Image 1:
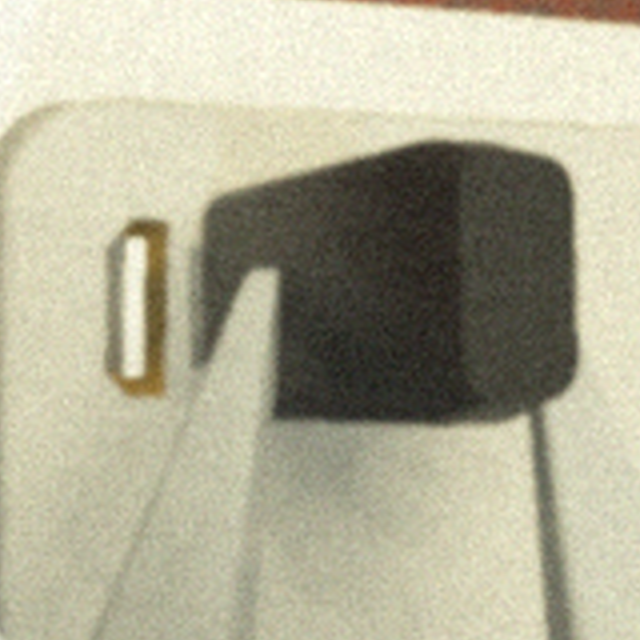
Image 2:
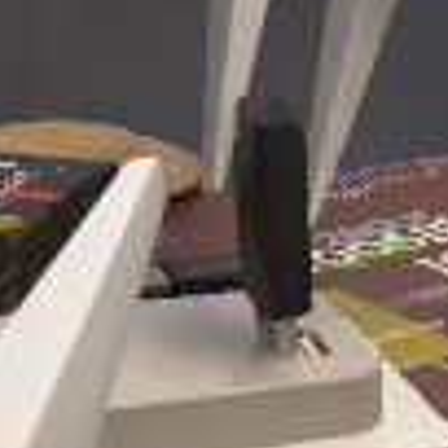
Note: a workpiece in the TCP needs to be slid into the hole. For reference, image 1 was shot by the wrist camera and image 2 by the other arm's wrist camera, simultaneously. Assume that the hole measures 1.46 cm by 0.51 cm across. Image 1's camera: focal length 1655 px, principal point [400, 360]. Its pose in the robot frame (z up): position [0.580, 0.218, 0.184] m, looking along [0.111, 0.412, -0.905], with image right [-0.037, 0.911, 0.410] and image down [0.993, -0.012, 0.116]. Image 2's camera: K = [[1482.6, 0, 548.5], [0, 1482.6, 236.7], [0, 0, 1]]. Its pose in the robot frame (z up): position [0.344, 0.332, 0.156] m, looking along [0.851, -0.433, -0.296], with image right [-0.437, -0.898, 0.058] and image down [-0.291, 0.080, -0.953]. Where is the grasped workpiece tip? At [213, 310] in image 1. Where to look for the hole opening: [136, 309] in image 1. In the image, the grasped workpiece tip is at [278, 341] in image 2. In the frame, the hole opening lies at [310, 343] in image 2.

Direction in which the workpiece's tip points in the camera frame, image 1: [-0.49, 0.02, 0.87]
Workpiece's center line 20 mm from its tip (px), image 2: [273, 244]
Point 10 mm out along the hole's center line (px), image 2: [311, 292]
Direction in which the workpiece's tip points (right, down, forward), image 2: [-0.04, 0.90, 0.44]
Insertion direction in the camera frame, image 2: [-0.06, 0.95, 0.30]
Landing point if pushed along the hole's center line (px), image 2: [278, 347]
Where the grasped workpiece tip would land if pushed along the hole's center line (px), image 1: [209, 308]
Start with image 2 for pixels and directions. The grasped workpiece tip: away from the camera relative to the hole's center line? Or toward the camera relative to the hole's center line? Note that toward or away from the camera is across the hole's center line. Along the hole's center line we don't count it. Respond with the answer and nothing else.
Toward
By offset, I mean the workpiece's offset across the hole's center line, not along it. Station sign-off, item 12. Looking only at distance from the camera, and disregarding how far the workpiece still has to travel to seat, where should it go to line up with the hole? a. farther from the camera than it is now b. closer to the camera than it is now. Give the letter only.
a
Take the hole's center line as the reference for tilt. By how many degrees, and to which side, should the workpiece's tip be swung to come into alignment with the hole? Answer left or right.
3 degrees, left
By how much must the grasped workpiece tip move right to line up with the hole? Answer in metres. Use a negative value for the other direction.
0.006
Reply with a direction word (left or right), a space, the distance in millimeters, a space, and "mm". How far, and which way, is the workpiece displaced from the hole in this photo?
left 6 mm
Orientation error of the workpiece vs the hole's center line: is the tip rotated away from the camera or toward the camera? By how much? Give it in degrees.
9 deg away
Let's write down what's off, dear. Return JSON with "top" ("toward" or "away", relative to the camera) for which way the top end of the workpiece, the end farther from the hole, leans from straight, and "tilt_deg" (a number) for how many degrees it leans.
{"top": "toward", "tilt_deg": 9}
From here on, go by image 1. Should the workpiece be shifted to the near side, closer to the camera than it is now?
Yes
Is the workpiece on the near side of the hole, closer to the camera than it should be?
No
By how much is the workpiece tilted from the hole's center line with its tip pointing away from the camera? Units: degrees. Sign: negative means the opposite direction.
-3
